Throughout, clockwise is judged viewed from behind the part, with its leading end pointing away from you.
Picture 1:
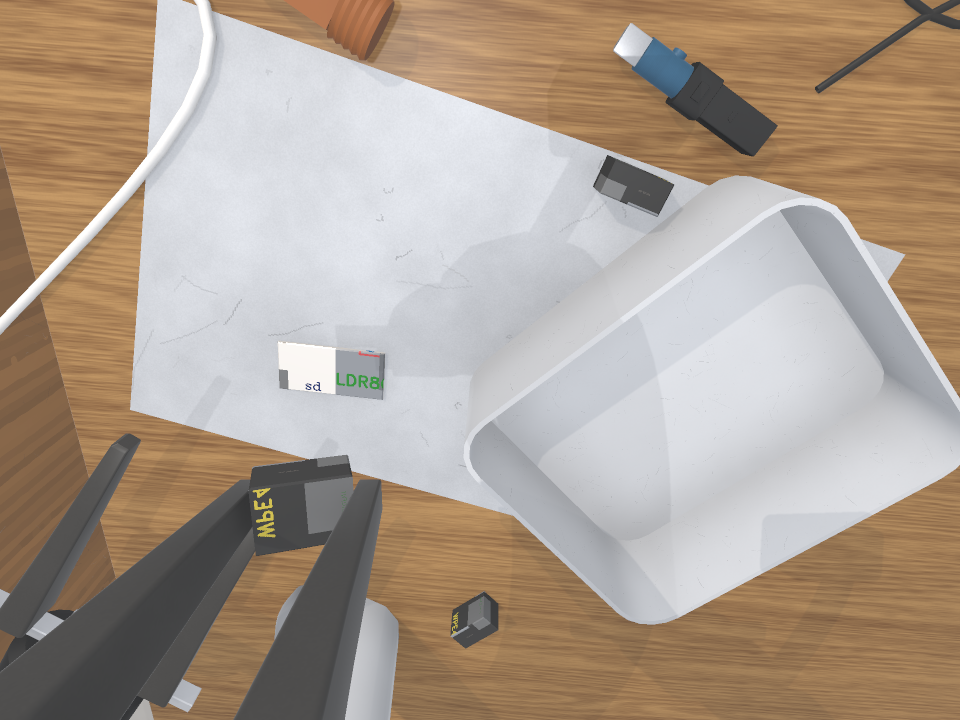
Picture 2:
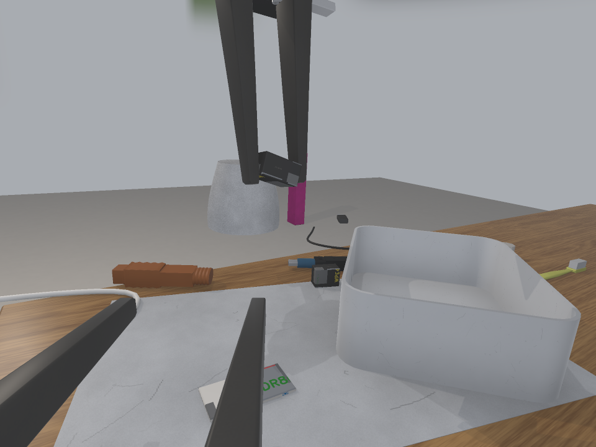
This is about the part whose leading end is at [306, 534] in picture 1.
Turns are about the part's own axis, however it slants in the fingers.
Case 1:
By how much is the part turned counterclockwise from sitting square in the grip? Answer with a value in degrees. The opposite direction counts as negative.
+17

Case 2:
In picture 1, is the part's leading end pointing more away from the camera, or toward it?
away
